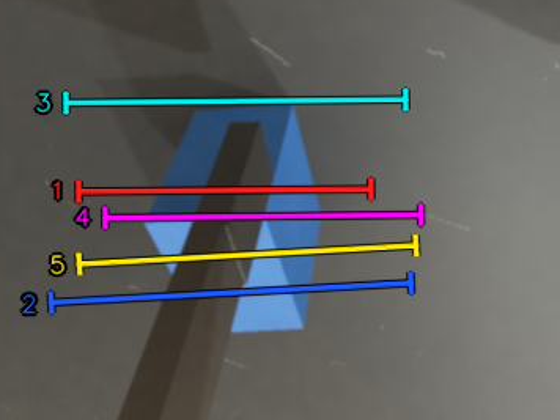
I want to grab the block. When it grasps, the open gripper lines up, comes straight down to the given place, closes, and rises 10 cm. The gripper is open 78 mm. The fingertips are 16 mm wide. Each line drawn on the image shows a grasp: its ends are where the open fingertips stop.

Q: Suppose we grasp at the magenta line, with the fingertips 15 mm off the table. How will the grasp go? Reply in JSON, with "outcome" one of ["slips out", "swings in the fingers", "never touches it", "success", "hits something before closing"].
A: {"outcome": "success"}
